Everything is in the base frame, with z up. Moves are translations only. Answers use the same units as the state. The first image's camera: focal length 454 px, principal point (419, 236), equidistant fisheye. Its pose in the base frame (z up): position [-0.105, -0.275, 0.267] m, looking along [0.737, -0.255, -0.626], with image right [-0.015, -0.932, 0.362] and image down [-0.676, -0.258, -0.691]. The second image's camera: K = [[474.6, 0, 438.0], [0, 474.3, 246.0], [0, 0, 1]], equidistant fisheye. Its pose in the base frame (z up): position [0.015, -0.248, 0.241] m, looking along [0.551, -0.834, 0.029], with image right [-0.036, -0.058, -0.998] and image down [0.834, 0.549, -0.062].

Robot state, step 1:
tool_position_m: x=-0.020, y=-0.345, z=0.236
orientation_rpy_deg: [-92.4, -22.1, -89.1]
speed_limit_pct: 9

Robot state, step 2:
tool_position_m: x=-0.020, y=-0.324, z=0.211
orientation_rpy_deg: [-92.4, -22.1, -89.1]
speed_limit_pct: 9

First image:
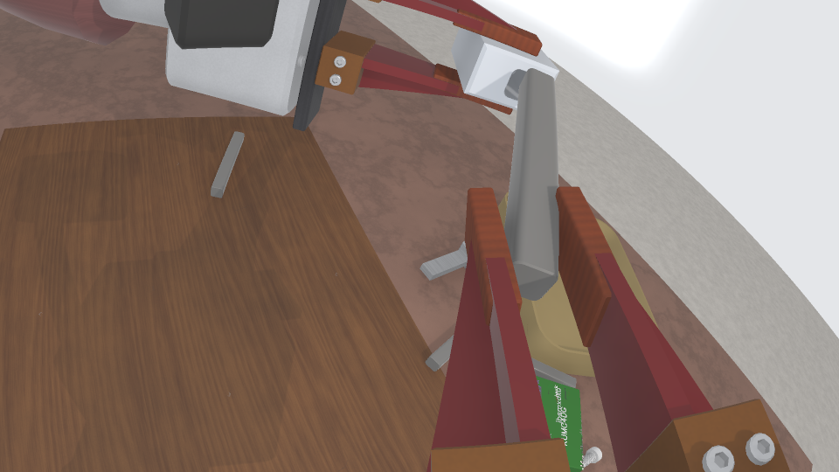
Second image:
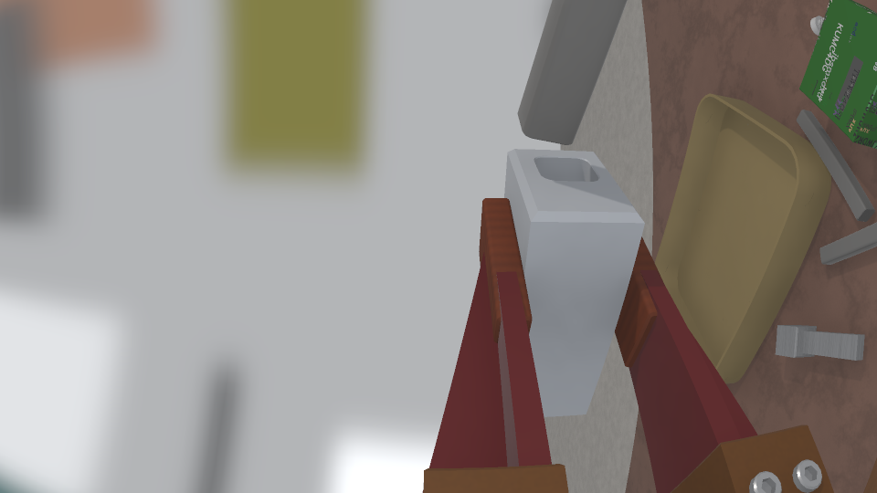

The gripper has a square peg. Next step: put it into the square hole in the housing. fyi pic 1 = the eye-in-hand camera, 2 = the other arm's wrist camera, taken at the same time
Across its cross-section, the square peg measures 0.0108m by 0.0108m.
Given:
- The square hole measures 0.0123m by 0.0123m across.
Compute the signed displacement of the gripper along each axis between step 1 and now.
x=0.000, y=0.021, z=-0.025

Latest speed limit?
9%

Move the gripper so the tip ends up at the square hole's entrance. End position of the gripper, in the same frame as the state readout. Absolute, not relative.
x=-0.012, y=-0.323, z=0.205
